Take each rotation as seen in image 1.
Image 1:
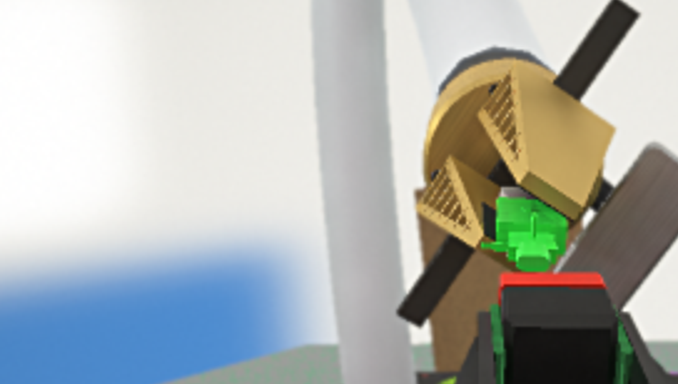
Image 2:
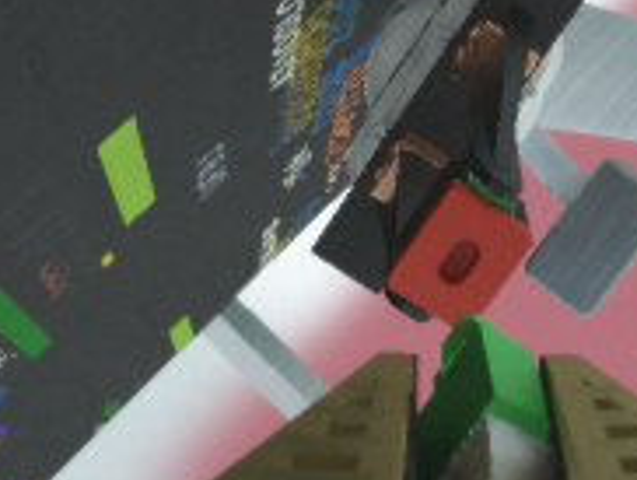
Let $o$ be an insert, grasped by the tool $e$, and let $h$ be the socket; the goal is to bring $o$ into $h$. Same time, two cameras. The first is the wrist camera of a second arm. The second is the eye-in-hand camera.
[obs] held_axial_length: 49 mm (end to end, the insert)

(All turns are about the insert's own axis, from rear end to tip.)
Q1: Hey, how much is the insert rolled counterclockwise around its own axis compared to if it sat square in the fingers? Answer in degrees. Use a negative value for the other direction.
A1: +30
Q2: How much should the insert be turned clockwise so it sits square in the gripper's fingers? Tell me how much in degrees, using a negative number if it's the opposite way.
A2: +30
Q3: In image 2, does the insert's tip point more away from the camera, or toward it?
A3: away
